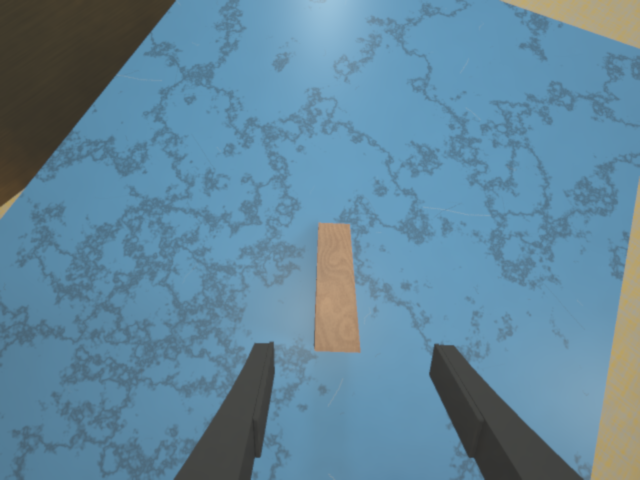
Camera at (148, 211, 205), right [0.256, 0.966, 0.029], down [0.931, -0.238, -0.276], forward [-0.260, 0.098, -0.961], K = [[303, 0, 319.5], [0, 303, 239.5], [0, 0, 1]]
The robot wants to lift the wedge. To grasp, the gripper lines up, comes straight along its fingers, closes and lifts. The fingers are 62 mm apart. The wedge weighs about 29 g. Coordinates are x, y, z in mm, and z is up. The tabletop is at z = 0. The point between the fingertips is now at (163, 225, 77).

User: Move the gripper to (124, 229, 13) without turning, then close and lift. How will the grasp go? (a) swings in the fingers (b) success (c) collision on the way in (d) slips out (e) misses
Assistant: b

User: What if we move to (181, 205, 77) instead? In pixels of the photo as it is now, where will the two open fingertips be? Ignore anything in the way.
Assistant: (232, 420) and (398, 421)

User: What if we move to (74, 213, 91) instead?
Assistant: (197, 148) and (344, 152)

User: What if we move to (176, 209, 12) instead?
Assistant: (266, 376) and (372, 377)

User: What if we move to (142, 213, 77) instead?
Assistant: (234, 310) and (386, 312)

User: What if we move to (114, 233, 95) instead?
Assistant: (262, 221) and (423, 224)

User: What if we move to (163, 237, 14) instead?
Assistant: (306, 340) and (409, 341)

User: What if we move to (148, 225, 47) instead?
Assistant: (274, 320) and (398, 322)

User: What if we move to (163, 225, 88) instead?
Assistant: (273, 359) and (445, 361)
